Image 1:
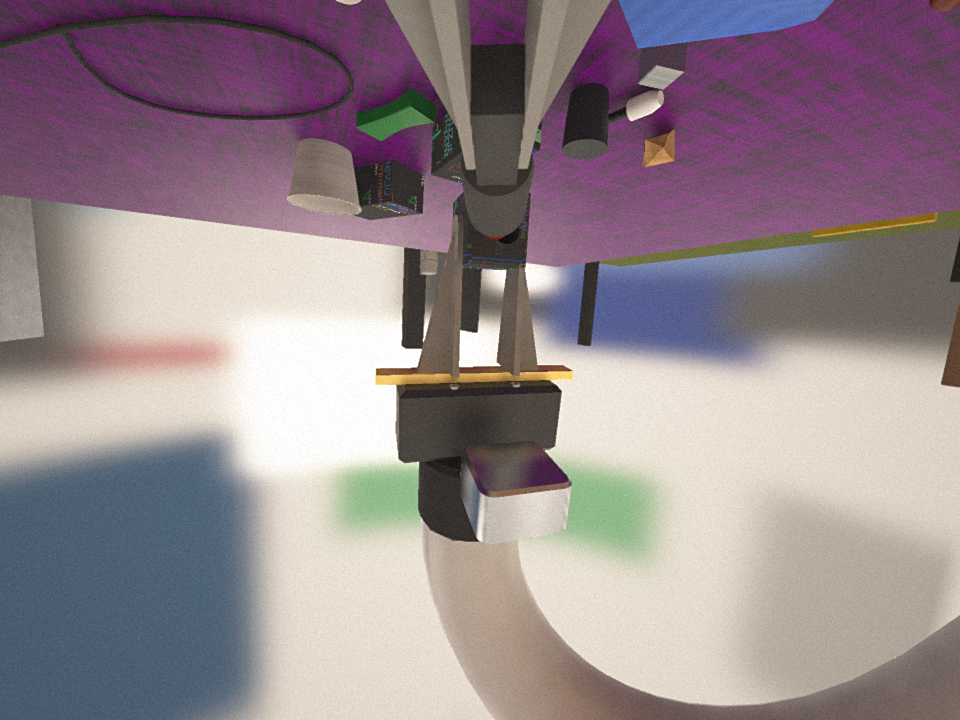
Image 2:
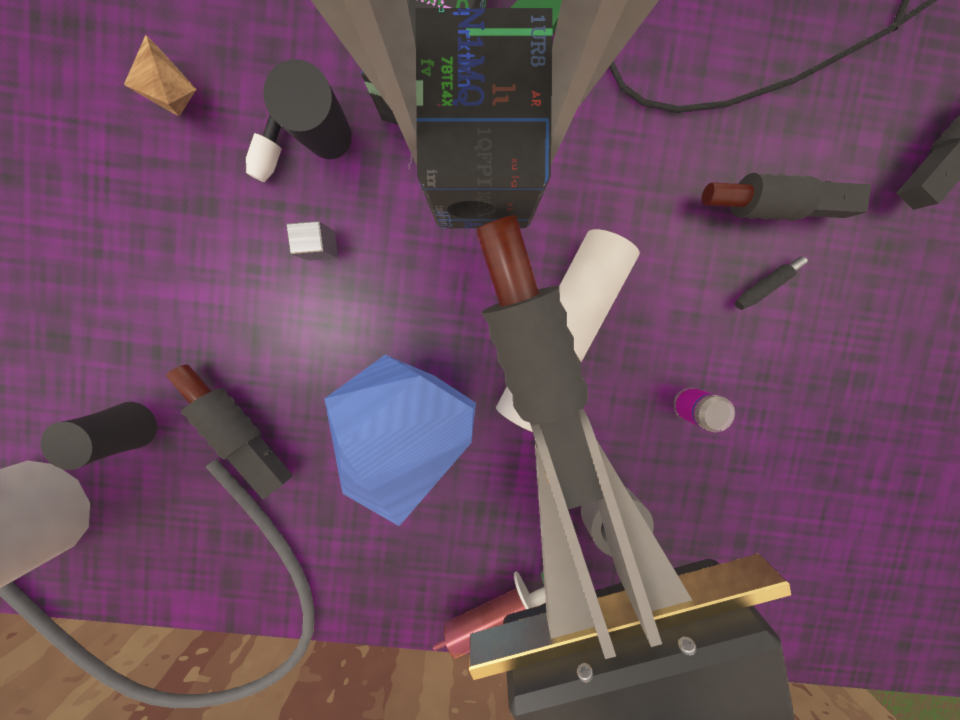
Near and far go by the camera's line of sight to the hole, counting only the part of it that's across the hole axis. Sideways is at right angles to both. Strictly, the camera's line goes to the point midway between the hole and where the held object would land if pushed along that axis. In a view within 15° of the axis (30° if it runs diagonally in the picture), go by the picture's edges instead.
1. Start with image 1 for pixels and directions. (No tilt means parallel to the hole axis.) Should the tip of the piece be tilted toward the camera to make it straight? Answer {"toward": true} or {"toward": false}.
{"toward": true}
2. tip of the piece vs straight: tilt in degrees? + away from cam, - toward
+13°
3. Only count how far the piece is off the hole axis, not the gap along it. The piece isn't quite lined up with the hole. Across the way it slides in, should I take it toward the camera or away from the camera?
away
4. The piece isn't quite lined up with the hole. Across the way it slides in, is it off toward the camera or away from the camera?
toward
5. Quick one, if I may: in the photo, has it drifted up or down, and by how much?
Up, 2.8 mm
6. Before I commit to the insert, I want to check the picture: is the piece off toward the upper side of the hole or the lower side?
It's off toward the upper side in the picture.
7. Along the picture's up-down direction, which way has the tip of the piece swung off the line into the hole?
Downward
